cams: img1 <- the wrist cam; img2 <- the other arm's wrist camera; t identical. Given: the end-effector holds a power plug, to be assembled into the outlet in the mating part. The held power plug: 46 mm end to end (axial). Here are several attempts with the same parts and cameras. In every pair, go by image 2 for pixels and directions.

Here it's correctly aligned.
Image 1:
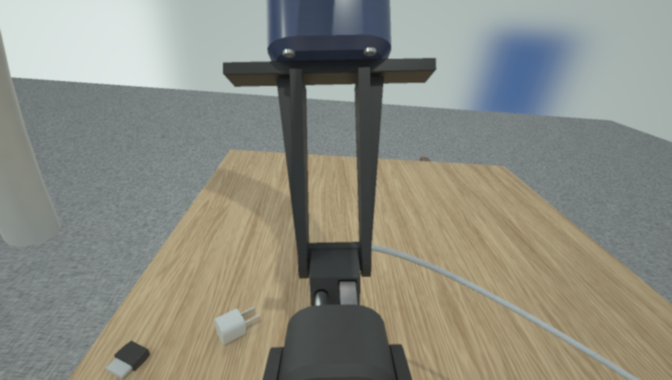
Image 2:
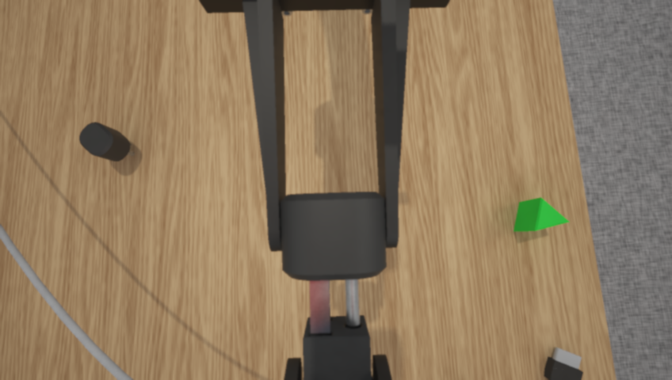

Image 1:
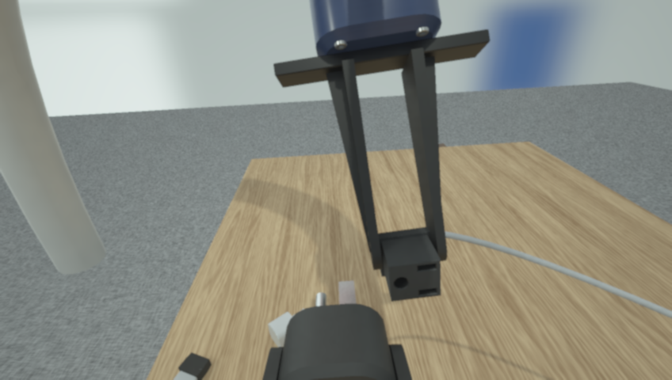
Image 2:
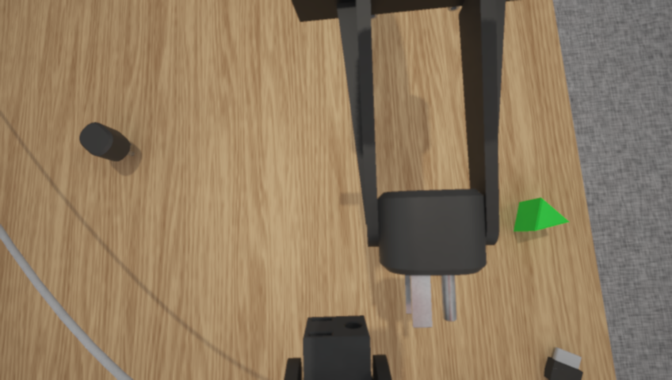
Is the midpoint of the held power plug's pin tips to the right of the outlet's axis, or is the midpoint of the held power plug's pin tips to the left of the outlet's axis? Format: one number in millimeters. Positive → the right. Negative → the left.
33.4
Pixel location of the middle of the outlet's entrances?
(336, 325)
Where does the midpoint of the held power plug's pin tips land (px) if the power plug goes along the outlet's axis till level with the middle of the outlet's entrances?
(432, 320)
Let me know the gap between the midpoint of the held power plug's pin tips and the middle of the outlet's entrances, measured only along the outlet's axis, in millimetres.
0.1 mm
